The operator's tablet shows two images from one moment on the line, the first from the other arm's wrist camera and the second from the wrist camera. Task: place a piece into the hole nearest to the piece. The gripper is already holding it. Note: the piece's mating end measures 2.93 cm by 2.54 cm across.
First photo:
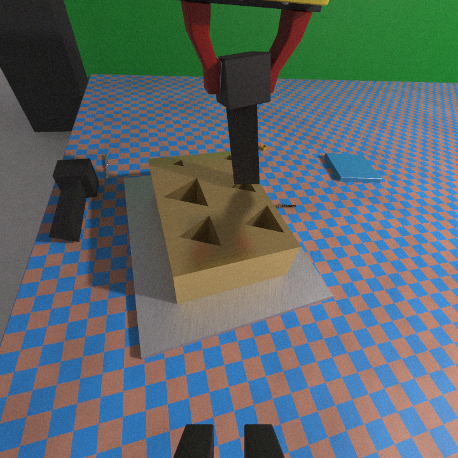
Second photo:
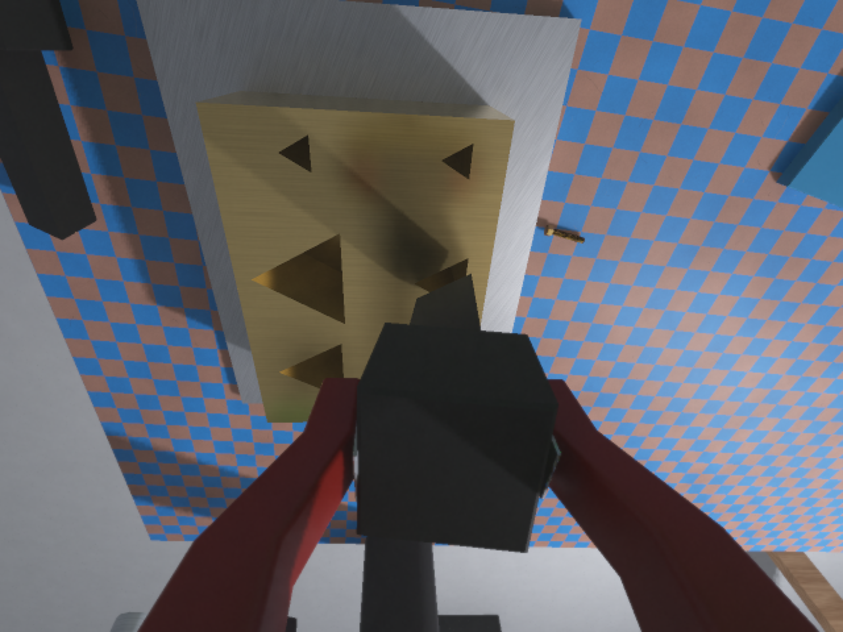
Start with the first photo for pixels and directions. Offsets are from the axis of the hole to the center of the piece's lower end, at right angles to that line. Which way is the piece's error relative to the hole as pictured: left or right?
Right
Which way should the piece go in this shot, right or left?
It should go left.
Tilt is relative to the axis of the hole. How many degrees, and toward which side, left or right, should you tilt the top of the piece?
13 degrees, right
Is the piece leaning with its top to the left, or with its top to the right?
Top to the left
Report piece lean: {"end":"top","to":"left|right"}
{"end":"top","to":"left"}
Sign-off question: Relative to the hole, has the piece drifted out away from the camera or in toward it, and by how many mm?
In toward the camera, 3 mm
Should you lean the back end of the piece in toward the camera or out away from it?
toward
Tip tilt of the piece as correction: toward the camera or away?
As correction, the tip should be tilted 7° away from the camera.
